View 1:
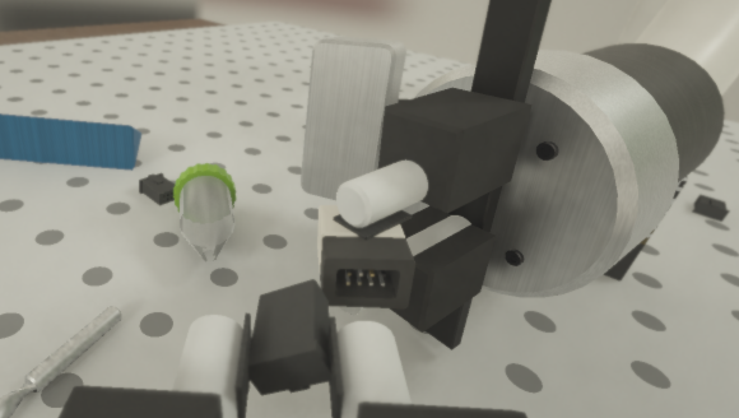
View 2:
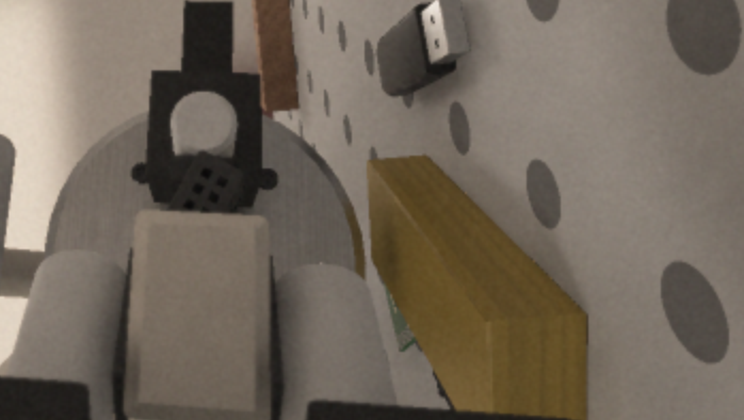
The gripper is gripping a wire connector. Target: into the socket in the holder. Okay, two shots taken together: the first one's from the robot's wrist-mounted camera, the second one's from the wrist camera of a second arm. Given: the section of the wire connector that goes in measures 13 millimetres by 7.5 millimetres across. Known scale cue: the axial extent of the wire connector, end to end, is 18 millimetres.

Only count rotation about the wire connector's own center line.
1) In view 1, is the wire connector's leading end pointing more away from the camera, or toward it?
away
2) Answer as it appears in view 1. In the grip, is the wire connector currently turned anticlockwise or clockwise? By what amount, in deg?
27 deg anticlockwise
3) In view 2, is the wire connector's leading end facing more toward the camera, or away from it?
toward
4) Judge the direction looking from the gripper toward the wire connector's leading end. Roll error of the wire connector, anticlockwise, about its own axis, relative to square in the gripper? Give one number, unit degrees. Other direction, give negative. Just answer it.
27
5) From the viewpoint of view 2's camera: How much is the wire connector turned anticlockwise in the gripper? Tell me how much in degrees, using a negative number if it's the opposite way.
-27
